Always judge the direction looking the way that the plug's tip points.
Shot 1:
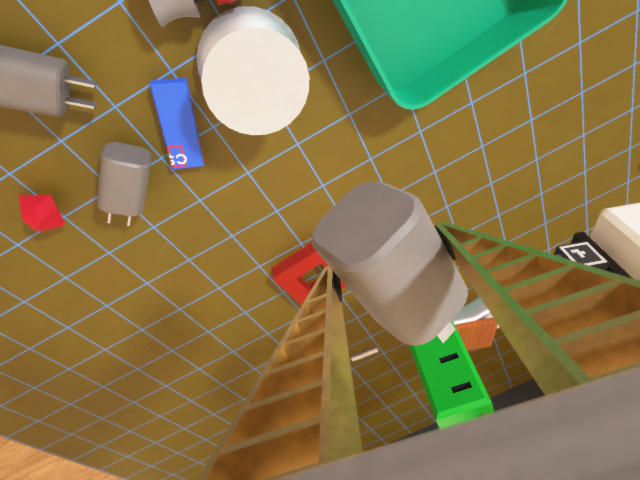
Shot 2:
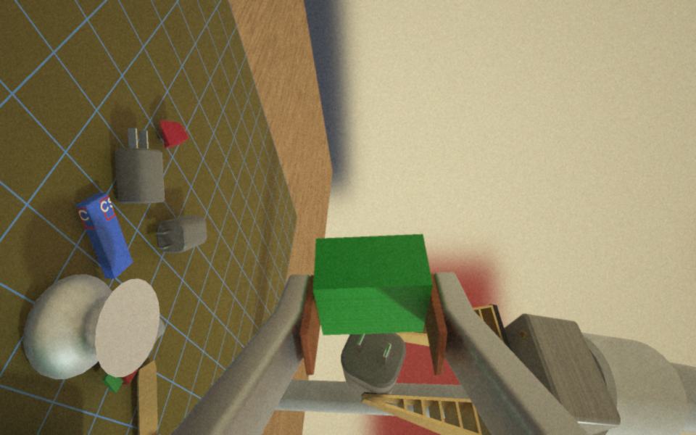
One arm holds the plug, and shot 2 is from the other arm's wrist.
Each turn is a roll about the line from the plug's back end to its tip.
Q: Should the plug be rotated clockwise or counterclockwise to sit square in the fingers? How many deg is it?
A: clockwise, 27°
